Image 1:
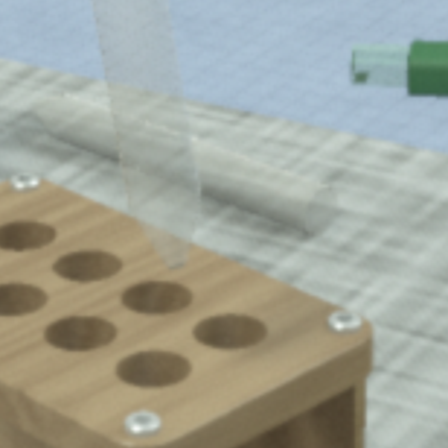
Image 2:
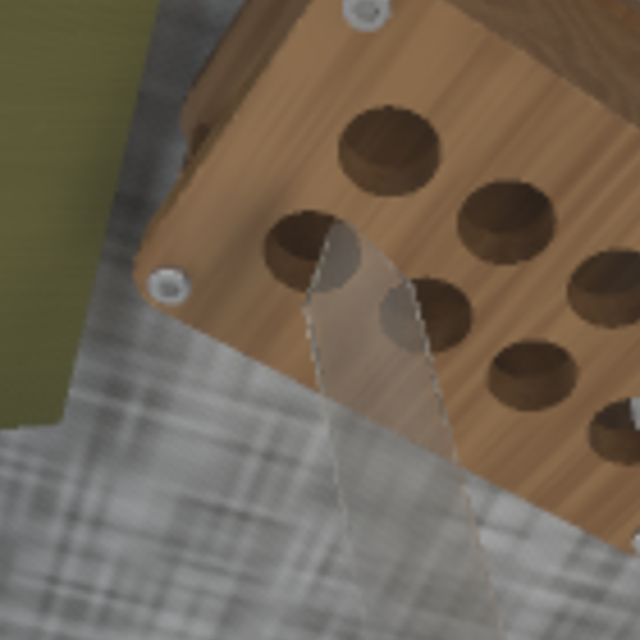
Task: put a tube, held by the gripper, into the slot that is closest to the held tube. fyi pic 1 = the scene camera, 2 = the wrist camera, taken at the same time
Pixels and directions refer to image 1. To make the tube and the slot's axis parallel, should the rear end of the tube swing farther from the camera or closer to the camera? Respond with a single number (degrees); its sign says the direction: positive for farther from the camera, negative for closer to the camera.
-16.1

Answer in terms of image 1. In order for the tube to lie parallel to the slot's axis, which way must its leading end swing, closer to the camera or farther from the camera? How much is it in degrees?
Farther, 16.1°

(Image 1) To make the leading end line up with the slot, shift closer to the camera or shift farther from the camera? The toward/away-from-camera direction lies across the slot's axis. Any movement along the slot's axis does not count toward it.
Farther

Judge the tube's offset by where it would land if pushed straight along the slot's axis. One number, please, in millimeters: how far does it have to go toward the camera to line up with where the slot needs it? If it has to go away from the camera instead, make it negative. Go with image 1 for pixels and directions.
-2.5 mm

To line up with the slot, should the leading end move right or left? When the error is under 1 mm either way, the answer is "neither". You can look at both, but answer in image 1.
Left

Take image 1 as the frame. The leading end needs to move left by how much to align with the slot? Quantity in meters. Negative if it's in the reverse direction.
0.0044

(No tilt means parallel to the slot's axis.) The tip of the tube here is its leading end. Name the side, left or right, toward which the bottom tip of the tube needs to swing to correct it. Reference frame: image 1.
left

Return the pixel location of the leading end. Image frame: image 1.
(176, 266)

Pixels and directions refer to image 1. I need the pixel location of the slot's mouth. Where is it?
(153, 368)

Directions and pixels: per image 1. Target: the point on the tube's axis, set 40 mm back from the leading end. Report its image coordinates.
(134, 26)

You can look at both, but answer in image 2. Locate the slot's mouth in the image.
(389, 152)

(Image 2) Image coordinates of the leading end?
(343, 230)

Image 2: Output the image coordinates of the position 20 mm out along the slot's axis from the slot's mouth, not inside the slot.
(386, 239)

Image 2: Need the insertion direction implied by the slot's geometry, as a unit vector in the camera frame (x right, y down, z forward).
[0.00, -0.60, 0.80]

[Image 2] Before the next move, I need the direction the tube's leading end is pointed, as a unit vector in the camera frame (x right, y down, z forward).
[-0.20, -0.76, 0.62]

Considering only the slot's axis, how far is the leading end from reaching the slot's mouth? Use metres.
0.0205 m

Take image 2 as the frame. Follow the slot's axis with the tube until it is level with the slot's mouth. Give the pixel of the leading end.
(350, 142)

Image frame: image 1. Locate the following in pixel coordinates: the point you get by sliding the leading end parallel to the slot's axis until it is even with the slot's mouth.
(179, 375)
